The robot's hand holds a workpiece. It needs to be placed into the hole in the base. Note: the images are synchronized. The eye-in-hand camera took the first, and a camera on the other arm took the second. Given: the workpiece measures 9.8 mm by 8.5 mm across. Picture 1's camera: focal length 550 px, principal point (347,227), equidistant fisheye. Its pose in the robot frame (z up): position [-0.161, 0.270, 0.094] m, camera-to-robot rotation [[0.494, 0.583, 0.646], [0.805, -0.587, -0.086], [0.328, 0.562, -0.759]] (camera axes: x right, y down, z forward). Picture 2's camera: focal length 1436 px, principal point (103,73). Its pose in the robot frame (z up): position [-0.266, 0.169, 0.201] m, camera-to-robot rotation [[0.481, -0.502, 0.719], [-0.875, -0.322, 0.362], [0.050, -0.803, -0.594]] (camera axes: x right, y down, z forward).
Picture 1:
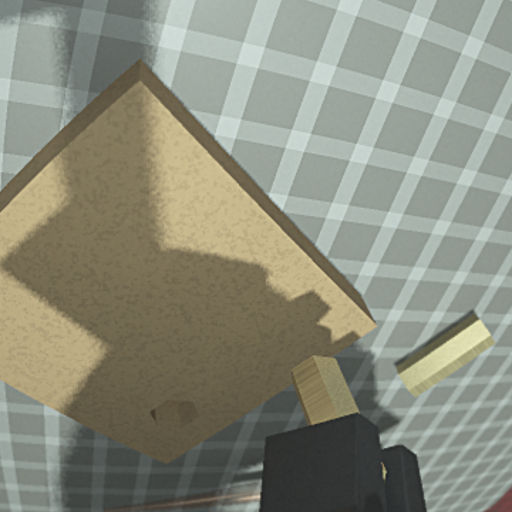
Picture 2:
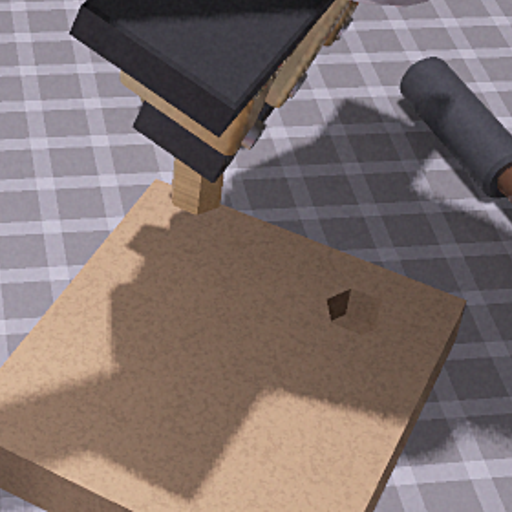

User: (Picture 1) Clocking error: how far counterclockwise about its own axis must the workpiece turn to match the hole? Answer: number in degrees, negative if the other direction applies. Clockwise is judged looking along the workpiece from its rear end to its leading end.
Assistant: 1.3
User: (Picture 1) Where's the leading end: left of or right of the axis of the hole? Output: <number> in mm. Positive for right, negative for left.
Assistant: 29.4
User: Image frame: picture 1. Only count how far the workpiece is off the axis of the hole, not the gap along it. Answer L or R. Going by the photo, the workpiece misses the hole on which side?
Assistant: R
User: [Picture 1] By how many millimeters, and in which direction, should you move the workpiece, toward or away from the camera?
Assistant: 15.3 mm away from the camera
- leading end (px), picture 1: (314,372)
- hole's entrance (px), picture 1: (174,414)
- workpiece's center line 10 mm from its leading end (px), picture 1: (330,413)
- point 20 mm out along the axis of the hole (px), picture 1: (189,494)
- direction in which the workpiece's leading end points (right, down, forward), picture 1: [-0.33, -0.56, 0.76]
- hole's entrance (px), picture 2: (356,311)
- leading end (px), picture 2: (195,197)
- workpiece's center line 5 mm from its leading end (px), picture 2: (197,175)
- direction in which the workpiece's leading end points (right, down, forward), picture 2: [-0.05, 0.81, 0.59]
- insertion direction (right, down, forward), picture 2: [-0.05, 0.80, 0.59]
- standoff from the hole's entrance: 9.4 mm
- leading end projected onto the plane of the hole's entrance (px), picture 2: (191,235)
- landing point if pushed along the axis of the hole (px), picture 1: (300,337)
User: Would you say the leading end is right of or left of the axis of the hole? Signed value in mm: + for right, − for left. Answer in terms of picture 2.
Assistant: -31.1
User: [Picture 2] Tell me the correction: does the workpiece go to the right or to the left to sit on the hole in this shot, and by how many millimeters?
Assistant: To the right, 31.1 millimeters
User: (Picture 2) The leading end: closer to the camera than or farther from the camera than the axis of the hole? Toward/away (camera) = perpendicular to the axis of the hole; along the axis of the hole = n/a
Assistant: farther
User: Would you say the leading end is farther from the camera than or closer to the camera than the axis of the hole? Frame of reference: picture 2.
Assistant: farther
